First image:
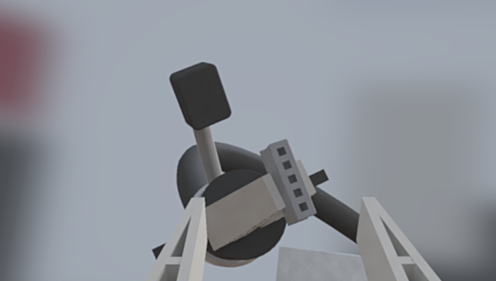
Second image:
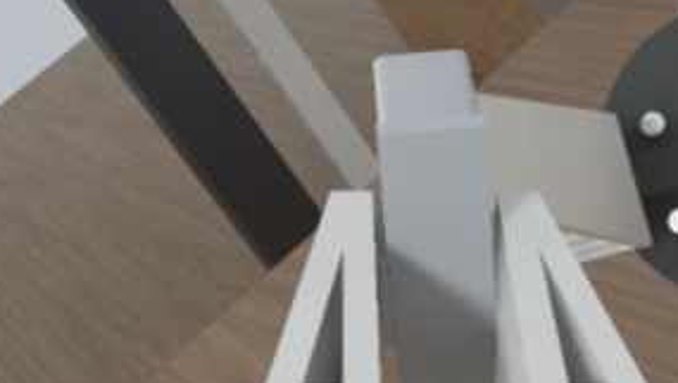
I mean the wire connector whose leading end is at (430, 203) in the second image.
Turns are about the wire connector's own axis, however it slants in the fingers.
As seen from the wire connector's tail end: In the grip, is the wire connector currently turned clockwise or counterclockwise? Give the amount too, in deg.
Counterclockwise, 4.8 degrees
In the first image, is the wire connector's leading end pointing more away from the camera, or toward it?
Toward
